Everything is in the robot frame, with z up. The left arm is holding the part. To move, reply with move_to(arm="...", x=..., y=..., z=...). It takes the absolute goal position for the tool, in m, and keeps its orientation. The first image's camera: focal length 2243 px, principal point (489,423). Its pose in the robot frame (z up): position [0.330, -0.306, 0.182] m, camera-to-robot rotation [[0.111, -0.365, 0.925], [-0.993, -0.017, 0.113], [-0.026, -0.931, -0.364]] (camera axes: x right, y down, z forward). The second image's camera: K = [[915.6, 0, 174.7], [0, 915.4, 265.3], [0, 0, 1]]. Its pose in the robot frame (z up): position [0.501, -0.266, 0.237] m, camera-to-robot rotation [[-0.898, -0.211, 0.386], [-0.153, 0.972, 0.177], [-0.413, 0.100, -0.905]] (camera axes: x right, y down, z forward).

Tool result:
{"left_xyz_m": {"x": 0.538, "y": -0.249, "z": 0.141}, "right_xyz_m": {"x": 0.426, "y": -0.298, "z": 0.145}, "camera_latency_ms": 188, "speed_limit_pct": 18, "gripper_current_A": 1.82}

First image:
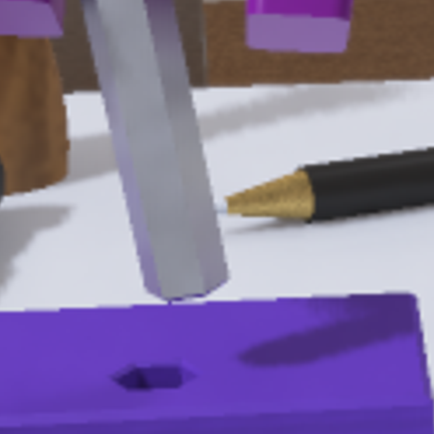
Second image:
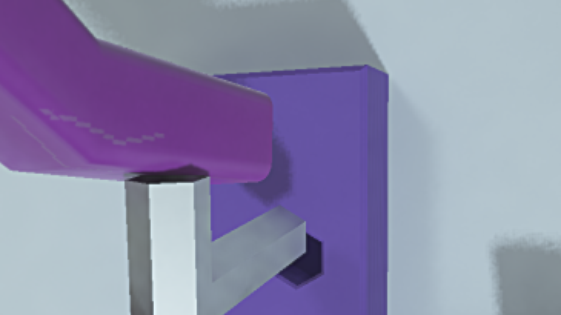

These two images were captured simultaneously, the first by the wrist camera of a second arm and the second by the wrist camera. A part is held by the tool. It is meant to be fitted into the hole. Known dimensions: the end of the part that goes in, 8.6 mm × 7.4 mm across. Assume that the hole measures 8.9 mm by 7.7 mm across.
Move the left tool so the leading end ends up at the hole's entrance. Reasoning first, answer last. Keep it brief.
Now at {"x": 0.538, "y": -0.249, "z": 0.141}
Move by {"x": 0.000, "y": 0.004, "z": -0.009}
x: 0.538 + 0.000 = 0.538
y: -0.249 + 0.004 = -0.245
z: 0.141 - 0.009 = 0.132
Answer: move_to(arm="left", x=0.538, y=-0.245, z=0.132)
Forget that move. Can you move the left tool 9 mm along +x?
move_to(arm="left", x=0.547, y=-0.249, z=0.141)
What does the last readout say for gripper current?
1.82 A
